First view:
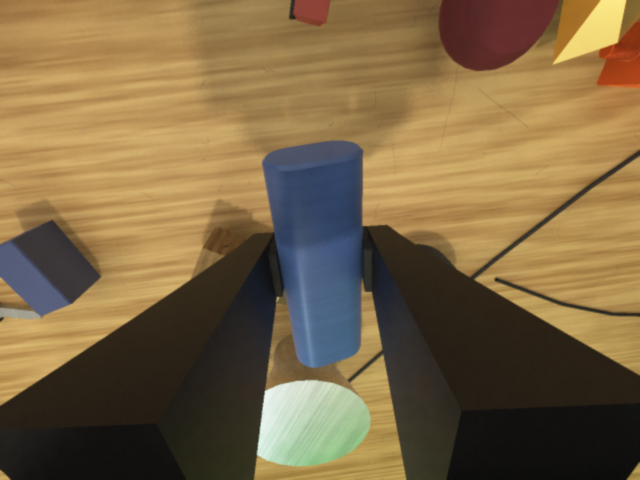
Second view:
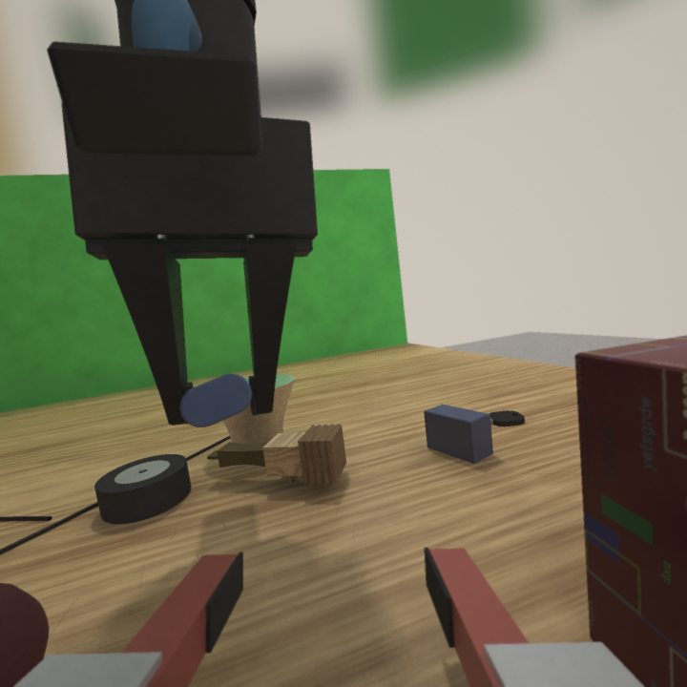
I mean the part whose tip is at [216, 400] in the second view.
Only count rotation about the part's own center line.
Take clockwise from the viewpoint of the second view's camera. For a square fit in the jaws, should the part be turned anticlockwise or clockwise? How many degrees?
clockwise, 17.1°
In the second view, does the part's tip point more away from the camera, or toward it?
toward
